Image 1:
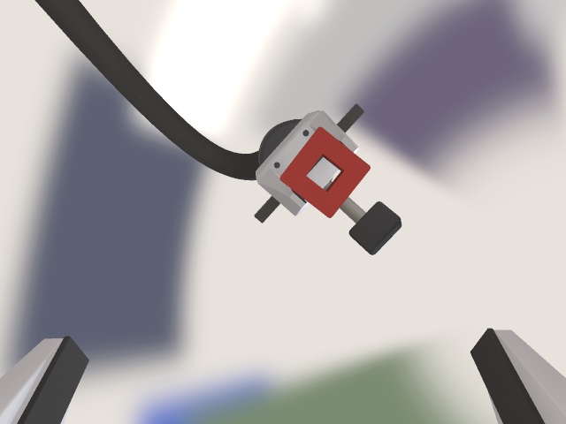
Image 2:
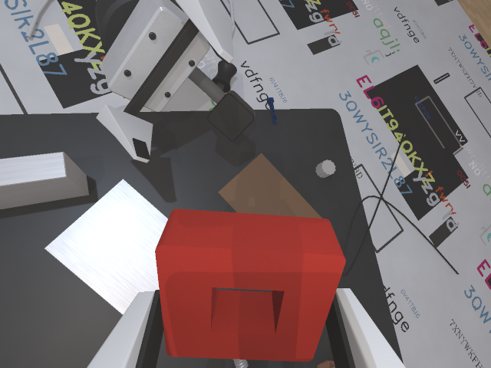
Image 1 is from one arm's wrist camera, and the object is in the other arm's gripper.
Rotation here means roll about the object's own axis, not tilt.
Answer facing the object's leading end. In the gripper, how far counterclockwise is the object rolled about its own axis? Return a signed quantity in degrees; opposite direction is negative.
5
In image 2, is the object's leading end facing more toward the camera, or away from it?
away
